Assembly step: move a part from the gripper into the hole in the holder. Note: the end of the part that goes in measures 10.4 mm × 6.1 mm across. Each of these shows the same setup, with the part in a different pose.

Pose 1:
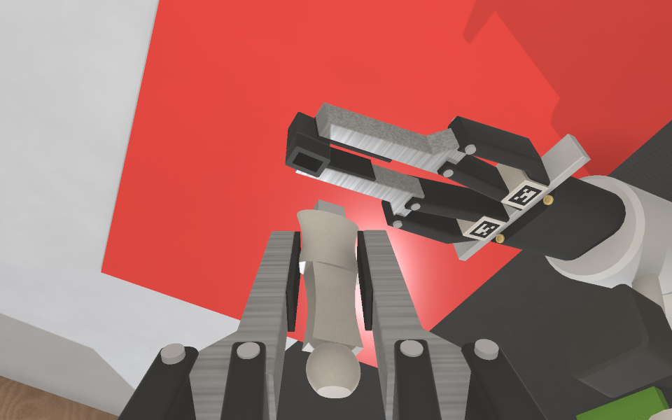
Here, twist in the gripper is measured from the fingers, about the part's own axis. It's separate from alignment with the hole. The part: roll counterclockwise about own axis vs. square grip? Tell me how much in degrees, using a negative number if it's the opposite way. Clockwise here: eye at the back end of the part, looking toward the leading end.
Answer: -25
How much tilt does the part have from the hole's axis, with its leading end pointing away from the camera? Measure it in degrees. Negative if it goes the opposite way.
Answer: 1
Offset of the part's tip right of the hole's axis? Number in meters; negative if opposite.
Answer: 0.0078
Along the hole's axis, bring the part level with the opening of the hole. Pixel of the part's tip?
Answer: (327, 168)
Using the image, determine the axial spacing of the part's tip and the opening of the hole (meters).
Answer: 0.0218 m

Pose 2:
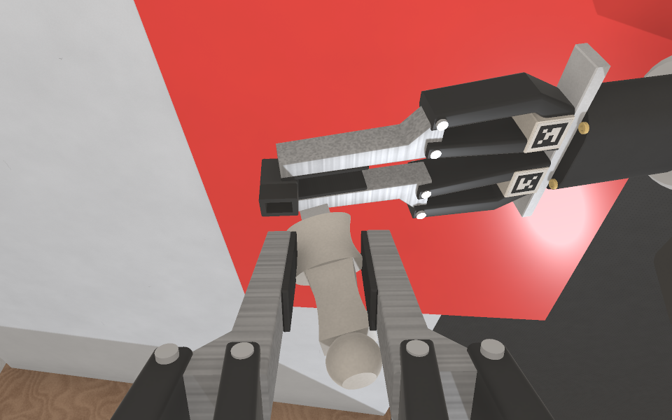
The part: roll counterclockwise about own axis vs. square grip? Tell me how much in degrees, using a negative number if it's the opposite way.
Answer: 11
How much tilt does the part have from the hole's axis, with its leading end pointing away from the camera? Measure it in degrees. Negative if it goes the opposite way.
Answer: 11
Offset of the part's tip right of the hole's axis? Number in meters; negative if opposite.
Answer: 0.0138
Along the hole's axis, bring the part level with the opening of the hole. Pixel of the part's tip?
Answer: (314, 188)
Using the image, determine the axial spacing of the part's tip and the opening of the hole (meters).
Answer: 0.0121 m

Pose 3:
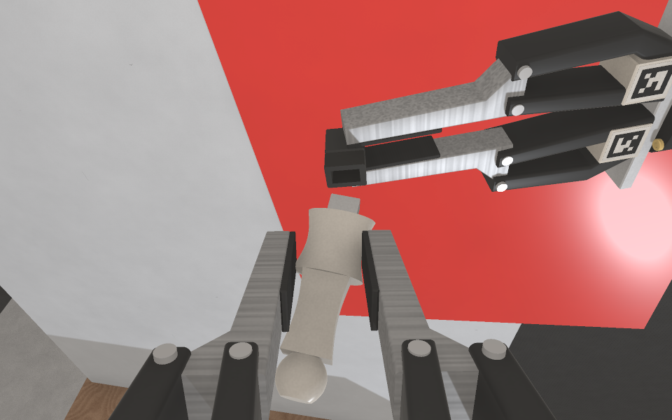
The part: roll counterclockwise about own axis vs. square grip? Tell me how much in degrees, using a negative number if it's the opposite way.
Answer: 2
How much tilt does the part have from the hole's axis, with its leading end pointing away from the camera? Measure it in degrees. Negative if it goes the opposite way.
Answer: -13
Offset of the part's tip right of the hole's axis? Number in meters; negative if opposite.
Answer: 0.0000
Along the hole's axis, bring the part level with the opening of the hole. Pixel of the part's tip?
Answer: (345, 176)
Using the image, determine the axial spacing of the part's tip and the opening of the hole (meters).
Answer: 0.0123 m

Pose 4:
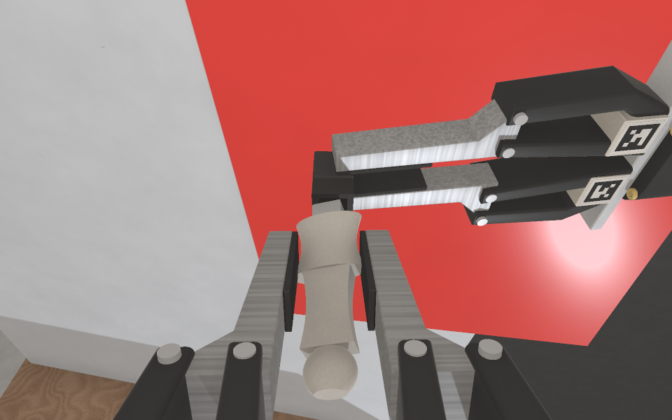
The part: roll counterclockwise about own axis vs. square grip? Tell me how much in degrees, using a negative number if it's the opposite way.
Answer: 15
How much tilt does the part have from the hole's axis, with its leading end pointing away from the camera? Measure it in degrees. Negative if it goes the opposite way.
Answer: 2
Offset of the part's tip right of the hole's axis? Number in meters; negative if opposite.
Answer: -0.0015
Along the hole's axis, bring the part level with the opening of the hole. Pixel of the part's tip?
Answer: (328, 204)
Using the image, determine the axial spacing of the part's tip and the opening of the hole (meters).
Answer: 0.0013 m
